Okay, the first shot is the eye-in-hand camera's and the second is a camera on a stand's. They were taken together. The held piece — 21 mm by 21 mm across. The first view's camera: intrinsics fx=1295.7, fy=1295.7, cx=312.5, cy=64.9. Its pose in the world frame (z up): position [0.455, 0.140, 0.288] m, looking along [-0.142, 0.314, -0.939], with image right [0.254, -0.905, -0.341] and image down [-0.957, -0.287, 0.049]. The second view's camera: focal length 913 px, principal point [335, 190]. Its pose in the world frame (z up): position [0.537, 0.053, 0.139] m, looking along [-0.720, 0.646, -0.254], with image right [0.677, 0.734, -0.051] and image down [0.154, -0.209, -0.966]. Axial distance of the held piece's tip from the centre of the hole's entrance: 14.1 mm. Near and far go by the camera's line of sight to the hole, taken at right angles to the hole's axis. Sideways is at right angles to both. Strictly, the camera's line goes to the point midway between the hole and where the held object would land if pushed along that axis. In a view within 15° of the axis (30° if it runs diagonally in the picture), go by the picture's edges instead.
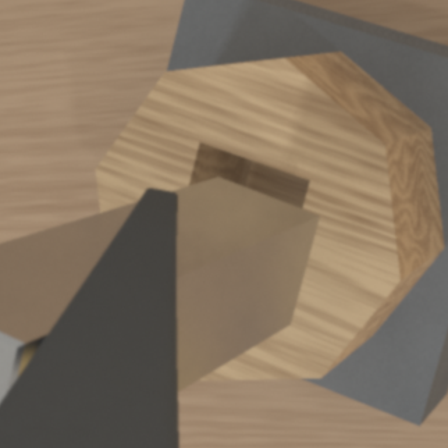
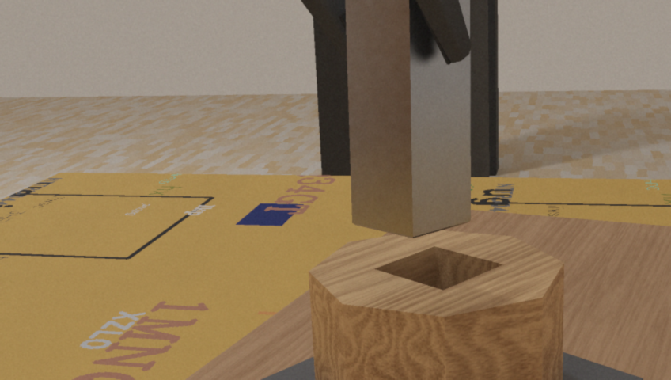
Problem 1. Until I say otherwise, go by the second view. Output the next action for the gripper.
Tilt the held piece's rear end 3 degrees towards the camera, pivoting on its tip. Shift the held piece 7 mm right and 7 mm away from the camera. Then push it straight in.
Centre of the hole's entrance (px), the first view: [238, 219]
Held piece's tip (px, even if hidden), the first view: [255, 249]
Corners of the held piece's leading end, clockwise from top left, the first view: [221, 180], [317, 217], [289, 319], [196, 280]
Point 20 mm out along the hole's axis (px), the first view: [195, 236]
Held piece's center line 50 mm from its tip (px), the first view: [108, 314]
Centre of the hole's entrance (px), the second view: [438, 266]
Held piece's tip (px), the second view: [411, 224]
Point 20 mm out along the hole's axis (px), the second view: [436, 193]
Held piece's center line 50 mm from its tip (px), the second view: [407, 21]
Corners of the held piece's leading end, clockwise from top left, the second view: [355, 225], [409, 211], [467, 222], [413, 238]
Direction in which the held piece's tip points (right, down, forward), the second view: [0.03, 0.98, 0.20]
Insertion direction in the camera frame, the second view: [0.05, 0.97, 0.25]
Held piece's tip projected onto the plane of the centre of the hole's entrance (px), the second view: [412, 276]
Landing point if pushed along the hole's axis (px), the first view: [283, 236]
